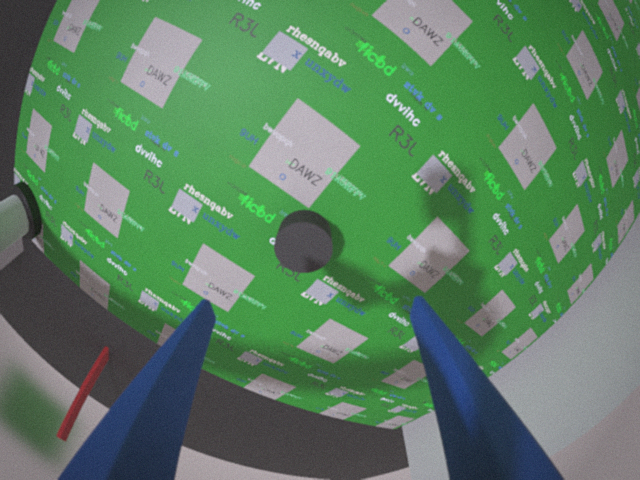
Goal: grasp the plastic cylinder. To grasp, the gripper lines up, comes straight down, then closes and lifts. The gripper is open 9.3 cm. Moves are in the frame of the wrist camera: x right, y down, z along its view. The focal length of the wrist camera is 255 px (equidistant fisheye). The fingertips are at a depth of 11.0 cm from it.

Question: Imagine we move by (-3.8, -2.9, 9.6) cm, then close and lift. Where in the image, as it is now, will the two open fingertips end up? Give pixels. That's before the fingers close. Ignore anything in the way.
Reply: (217, 243) and (325, 241)

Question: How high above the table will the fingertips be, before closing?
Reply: 1.7 cm

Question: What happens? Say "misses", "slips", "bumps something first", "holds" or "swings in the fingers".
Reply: bumps something first

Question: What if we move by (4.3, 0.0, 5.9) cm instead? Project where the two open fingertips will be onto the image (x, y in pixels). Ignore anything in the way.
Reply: (309, 288) and (439, 282)

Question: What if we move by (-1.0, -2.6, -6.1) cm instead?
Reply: (94, 264) and (471, 260)
